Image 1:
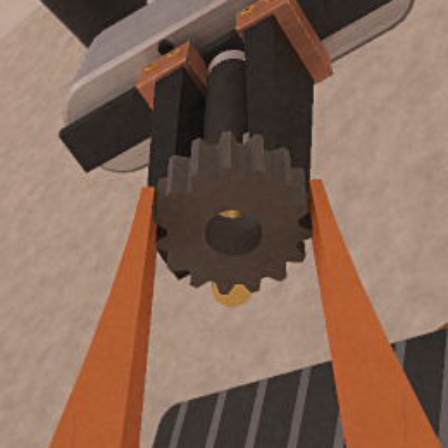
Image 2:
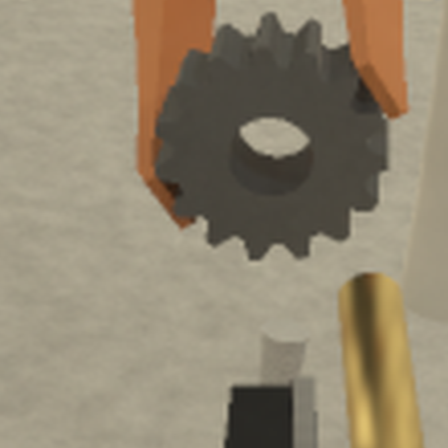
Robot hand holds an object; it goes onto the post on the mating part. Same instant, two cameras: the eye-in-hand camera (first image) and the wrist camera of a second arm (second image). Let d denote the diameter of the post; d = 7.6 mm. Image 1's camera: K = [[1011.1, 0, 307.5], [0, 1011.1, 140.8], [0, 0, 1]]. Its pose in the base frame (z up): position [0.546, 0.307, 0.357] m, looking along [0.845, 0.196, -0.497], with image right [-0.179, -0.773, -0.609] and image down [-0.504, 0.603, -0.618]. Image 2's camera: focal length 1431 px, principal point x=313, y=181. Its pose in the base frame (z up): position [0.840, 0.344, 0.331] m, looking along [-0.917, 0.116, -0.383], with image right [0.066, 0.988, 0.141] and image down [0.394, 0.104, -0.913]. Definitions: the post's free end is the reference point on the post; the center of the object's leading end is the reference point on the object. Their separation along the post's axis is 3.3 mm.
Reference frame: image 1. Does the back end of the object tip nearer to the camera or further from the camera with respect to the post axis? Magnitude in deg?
9.4° further
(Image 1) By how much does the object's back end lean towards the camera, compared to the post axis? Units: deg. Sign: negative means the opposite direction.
-9.4
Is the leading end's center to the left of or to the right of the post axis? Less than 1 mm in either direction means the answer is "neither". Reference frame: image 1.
neither
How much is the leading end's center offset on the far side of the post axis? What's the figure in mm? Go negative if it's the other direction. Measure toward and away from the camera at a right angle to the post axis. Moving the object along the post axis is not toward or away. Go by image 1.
-20.9
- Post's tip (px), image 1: x=232, y=289
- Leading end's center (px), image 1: x=233, y=195
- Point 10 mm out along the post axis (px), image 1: x=232, y=318
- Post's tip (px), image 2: x=369, y=298
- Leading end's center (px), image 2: x=270, y=157
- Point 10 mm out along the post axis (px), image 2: x=363, y=247
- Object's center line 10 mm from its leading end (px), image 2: x=276, y=122
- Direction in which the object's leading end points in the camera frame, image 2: [-0.04, 0.43, -0.90]
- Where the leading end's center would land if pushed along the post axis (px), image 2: x=270, y=174
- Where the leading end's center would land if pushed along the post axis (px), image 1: x=233, y=187
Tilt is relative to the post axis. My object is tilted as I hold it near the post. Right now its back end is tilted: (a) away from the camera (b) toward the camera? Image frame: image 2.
a
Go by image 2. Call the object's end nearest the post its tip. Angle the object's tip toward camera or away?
away
